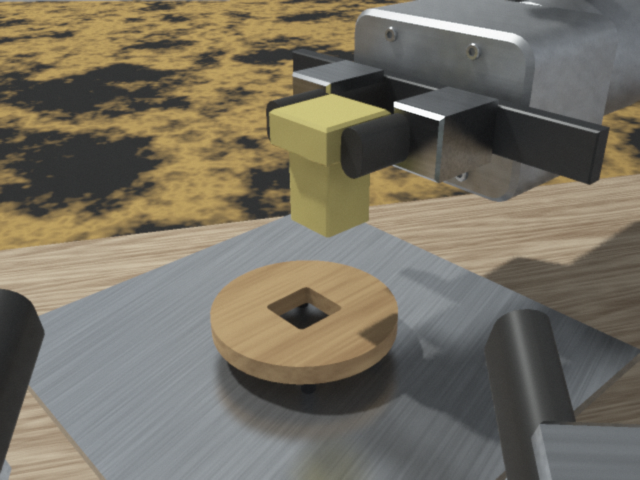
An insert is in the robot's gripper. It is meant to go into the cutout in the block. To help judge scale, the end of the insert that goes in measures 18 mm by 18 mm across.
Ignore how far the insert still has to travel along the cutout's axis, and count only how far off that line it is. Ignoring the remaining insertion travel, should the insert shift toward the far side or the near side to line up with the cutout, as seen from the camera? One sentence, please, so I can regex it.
It should shift toward the far side.
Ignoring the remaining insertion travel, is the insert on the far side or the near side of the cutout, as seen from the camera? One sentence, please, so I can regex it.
It is on the near side.
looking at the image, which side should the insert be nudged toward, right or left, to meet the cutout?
left
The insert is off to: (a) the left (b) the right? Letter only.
b
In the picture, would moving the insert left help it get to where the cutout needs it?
Yes
